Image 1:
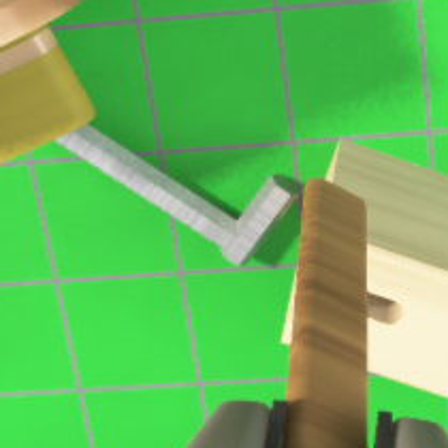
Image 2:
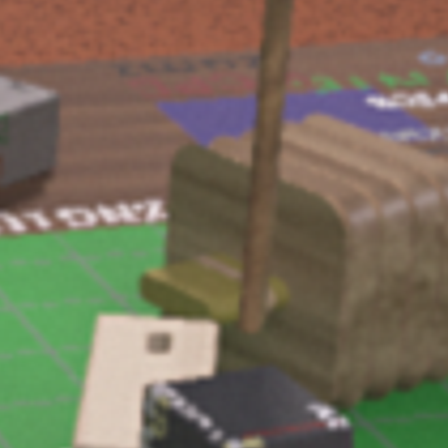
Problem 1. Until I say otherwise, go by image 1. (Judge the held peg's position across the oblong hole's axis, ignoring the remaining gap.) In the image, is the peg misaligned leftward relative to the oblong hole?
Yes
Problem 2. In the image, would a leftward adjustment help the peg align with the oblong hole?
No
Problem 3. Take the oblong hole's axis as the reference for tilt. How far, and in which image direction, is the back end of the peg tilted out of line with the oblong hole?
3° to the right
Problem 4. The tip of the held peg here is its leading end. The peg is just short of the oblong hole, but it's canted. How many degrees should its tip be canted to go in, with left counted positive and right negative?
-3°
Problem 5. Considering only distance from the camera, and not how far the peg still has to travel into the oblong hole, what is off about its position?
It is too close to the camera
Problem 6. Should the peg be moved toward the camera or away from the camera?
away from the camera
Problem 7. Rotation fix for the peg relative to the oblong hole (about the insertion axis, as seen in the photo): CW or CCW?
CCW
